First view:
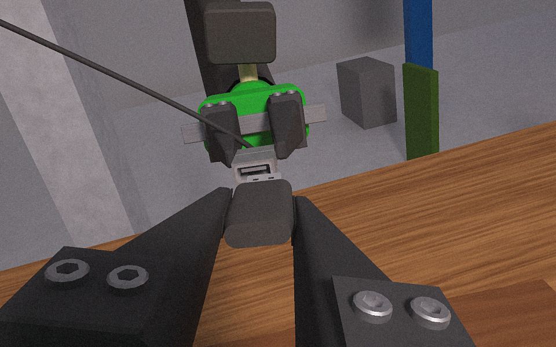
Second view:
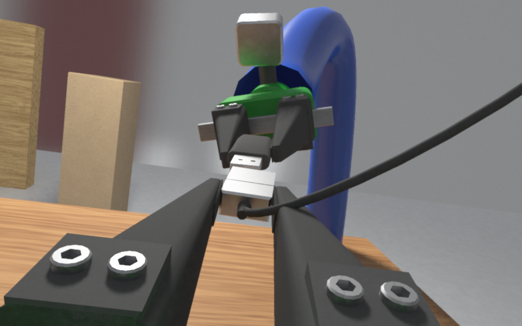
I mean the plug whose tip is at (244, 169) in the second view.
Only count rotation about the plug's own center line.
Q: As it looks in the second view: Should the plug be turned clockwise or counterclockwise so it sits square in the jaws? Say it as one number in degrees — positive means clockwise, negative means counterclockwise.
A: -14

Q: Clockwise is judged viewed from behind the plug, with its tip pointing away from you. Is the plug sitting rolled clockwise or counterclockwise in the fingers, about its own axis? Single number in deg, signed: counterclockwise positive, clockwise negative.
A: 14
